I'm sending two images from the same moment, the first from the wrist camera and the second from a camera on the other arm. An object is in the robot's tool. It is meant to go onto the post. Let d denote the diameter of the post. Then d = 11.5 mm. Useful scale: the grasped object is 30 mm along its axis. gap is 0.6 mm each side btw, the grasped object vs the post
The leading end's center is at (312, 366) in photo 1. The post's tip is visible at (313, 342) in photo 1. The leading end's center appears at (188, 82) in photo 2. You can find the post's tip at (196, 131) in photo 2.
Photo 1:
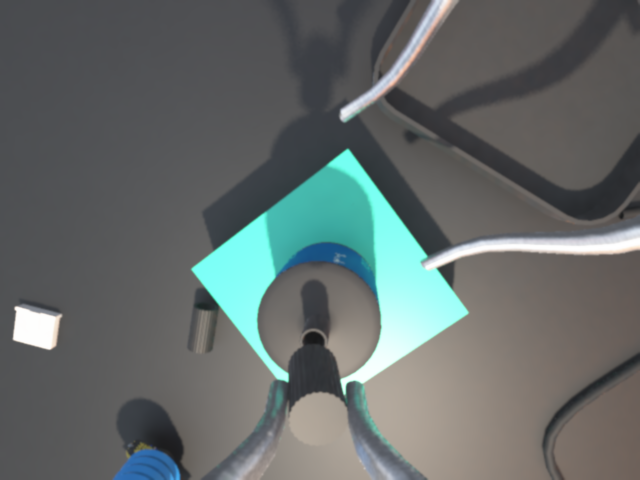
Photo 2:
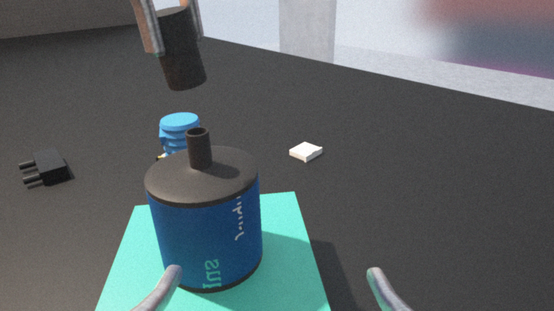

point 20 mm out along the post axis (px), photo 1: (308, 363)
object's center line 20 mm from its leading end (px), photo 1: (316, 399)
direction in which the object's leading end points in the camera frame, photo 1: [-0.08, -0.22, 0.97]
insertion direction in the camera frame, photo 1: [0.09, -0.15, 0.98]
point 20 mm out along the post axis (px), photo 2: (191, 91)
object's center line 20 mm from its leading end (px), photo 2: (173, 37)
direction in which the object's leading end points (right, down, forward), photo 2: [0.16, 0.82, 0.55]
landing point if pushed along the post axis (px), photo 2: (195, 133)
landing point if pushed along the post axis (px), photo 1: (318, 340)

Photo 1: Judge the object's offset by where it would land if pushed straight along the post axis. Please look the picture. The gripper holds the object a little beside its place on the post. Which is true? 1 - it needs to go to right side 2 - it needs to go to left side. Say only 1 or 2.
2

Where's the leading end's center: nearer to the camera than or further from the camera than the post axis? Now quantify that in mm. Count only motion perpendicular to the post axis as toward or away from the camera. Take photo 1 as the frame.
nearer, 1.3 mm

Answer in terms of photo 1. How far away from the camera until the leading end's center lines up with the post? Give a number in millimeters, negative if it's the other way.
1.3

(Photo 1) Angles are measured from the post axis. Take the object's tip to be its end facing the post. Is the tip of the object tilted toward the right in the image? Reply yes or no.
no

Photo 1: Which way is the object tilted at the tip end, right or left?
Left

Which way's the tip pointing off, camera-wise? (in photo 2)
Away from the camera.

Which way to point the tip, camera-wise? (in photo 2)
Toward the camera.
